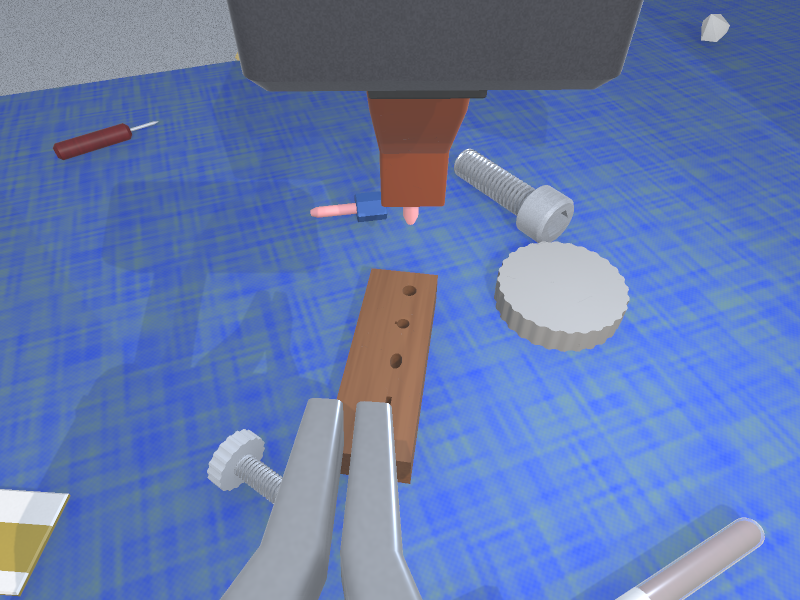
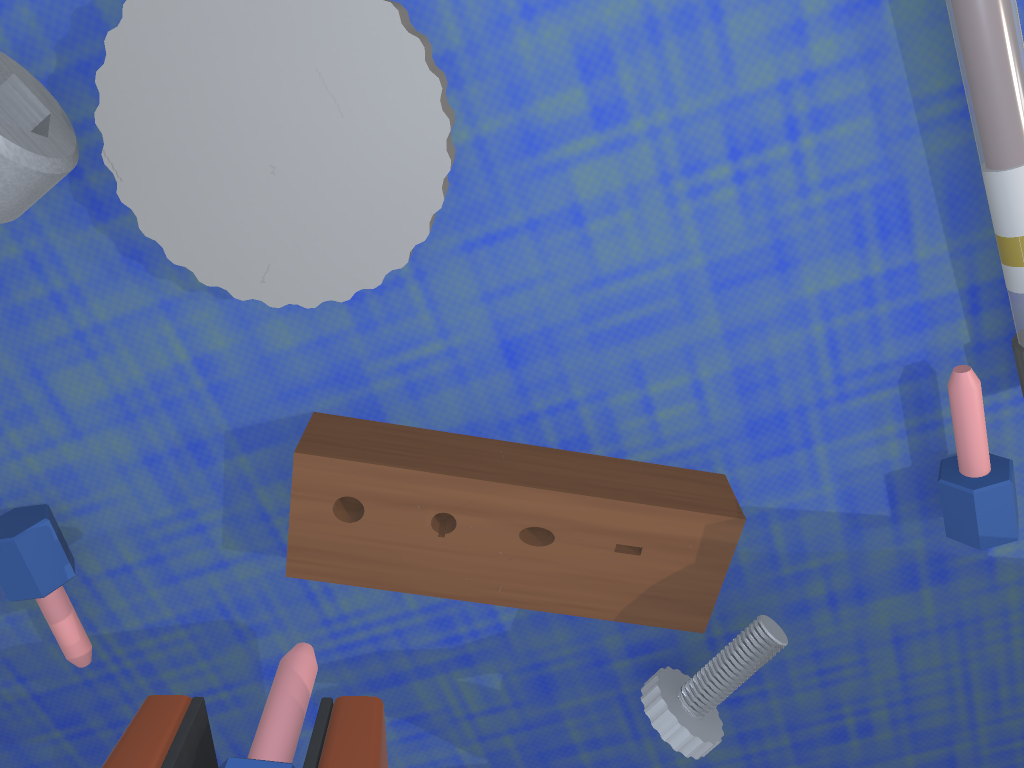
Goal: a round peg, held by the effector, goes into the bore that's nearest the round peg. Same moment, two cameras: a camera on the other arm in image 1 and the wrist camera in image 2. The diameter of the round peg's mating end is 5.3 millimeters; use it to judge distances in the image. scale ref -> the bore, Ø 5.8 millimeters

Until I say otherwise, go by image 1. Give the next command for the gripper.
It's lined up and straight, so push it straight in.
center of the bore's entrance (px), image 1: (409, 290)
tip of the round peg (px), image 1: (410, 222)
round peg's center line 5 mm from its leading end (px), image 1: (410, 210)
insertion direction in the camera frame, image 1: [0.00, 0.67, 0.74]
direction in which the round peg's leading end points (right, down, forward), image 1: [0.00, 0.67, 0.74]
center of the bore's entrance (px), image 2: (348, 509)
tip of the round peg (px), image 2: (303, 650)
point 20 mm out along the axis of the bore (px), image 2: (325, 580)
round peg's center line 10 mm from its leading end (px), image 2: (286, 706)
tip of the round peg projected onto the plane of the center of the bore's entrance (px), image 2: (348, 510)
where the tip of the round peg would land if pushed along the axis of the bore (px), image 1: (409, 290)
